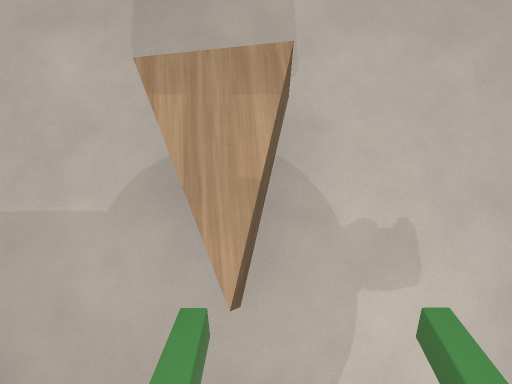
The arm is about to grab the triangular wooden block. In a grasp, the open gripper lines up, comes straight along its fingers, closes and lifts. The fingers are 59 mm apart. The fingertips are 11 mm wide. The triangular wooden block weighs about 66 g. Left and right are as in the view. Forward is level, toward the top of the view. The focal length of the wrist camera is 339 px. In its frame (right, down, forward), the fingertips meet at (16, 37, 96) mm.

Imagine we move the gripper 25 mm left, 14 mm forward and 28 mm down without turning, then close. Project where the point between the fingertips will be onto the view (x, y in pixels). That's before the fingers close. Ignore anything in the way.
(234, 277)

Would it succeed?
Yes.
